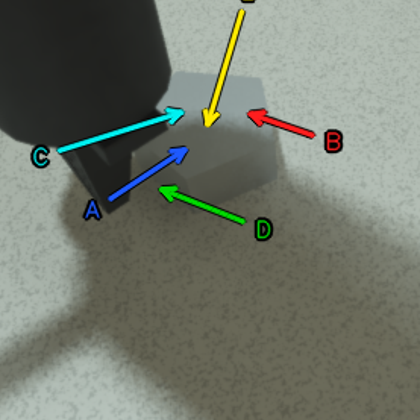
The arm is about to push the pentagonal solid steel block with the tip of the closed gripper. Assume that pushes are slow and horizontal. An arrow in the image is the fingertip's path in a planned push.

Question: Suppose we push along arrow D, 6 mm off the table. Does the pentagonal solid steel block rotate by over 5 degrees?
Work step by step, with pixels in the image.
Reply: The push goes from [242, 221] to [162, 189].
In the image, it goes mostly left.
The center of mass is at [209, 136]. Projected to the push's height, it's at [210, 145].
The push's line passes below the center of mass.
Pushing left, below the center of mass, turns it clockwise.
Answer: Yes
